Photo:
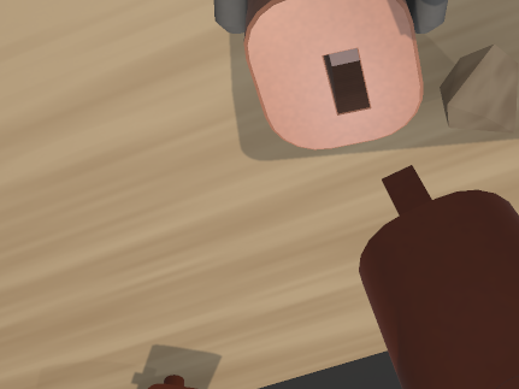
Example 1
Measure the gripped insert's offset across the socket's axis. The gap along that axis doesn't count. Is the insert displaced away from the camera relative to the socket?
No
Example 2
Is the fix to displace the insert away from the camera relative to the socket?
Yes
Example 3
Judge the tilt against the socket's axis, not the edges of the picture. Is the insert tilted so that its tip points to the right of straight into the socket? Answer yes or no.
no
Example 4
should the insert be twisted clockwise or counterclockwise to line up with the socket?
clockwise
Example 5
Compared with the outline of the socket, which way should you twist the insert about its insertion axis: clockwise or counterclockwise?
Twist it clockwise.
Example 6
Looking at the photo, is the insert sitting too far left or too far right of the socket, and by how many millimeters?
Too far right, 3.9 mm
